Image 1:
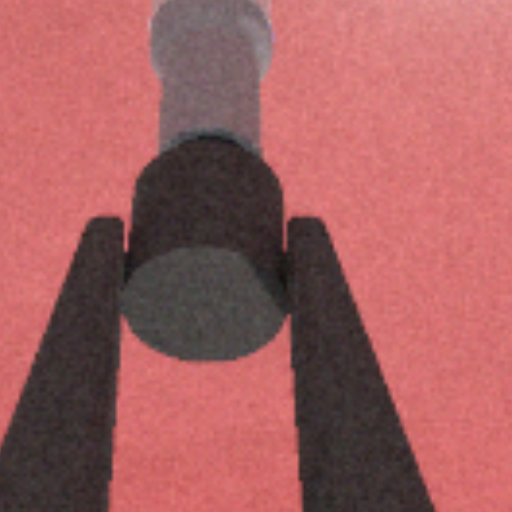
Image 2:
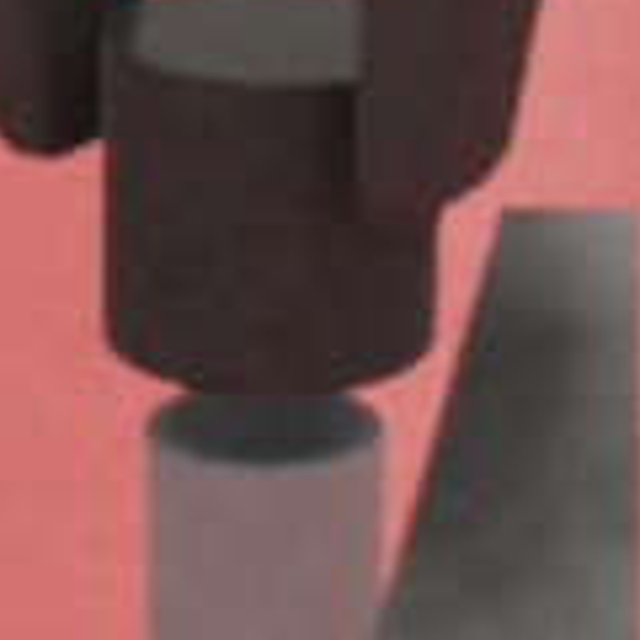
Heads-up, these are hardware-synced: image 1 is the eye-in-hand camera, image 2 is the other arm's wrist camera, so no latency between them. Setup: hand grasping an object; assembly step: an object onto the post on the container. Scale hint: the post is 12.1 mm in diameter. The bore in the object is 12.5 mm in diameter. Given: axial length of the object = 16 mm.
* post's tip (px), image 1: x=209, y=168
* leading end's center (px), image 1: x=208, y=197
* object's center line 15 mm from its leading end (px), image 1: x=204, y=301
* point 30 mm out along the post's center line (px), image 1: x=207, y=386
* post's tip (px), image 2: x=265, y=422
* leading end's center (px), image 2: x=269, y=336
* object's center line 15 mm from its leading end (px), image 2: x=275, y=45
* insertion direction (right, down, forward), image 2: [-0.04, 0.94, 0.35]
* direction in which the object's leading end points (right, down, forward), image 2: [-0.05, 0.93, 0.36]
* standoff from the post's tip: 0.45 cm
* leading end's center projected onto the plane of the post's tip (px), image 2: x=269, y=421
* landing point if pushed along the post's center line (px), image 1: x=208, y=170
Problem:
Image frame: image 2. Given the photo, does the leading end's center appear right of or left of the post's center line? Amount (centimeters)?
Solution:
right, 0.02 cm
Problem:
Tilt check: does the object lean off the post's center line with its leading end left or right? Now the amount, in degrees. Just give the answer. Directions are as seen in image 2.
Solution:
left, 1°
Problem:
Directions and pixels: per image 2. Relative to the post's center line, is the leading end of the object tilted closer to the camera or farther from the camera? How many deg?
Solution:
farther, 1°
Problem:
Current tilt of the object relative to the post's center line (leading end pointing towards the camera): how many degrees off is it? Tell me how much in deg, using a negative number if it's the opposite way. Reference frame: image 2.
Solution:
-1
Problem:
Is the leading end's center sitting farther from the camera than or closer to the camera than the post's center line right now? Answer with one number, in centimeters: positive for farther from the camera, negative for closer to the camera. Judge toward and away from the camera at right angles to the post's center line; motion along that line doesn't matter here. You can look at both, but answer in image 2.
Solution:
+0.01
